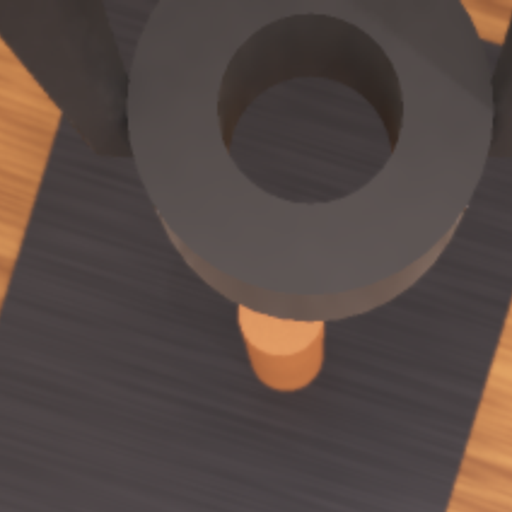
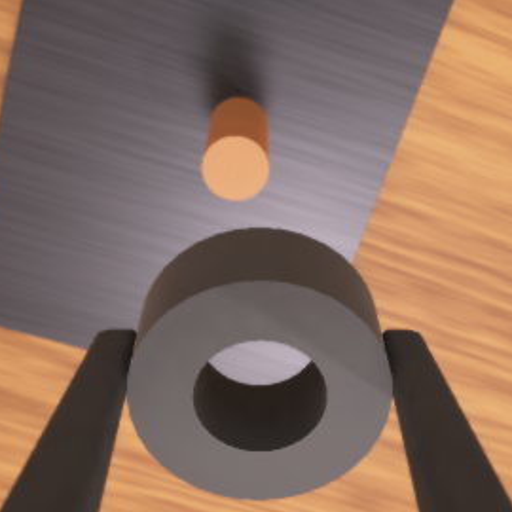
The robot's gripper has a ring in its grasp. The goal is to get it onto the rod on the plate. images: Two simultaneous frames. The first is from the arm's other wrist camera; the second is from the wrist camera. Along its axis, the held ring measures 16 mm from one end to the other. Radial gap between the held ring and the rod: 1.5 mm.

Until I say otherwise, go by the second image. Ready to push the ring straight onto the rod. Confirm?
No. Tilt the ring's back end 3.4° nearer to the camera, pivoting on its leading end. Move the ring 5.7 mm to the left. Then guide it straight on.
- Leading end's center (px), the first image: (310, 160)
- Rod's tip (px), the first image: (281, 313)
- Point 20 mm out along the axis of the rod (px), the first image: (277, 284)
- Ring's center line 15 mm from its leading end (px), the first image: (310, 114)
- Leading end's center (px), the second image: (259, 334)
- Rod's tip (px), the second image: (235, 168)
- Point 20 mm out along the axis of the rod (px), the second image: (233, 198)
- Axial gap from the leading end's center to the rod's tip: 78.5 mm
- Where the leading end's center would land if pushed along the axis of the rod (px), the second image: (260, 173)
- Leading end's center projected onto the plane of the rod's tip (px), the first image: (312, 319)
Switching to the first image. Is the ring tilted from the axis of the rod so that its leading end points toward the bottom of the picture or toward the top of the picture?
Up
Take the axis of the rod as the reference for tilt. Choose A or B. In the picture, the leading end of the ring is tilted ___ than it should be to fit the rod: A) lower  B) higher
B
